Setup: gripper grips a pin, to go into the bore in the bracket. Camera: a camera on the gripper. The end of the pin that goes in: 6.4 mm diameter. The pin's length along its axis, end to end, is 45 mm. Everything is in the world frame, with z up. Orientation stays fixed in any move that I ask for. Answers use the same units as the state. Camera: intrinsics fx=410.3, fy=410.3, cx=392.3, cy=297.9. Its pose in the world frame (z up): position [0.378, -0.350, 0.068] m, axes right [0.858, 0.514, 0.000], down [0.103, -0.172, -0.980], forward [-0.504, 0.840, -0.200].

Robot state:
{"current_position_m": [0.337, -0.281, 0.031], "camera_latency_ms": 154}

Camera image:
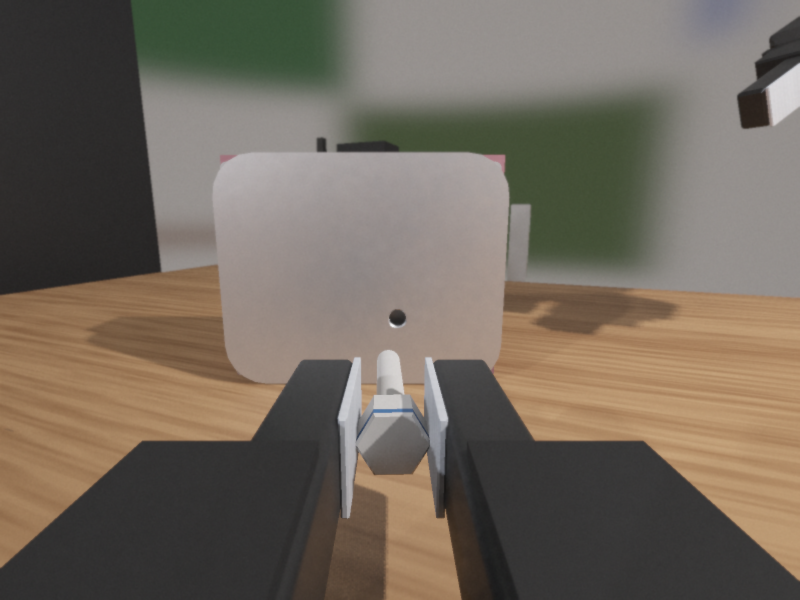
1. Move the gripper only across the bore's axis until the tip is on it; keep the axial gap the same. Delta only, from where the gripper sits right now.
[0.003, 0.002, 0.001]

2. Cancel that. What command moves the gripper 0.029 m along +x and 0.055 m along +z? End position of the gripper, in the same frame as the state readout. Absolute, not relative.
[0.366, -0.281, 0.086]
